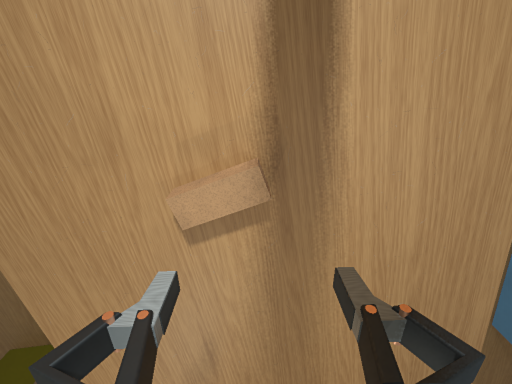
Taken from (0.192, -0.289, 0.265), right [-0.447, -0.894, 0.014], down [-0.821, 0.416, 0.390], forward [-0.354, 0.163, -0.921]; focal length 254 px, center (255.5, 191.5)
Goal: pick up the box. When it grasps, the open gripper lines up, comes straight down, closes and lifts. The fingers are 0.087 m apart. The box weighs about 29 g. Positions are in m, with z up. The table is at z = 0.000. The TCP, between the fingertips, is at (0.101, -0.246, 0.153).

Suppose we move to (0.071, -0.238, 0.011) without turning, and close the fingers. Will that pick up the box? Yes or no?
No
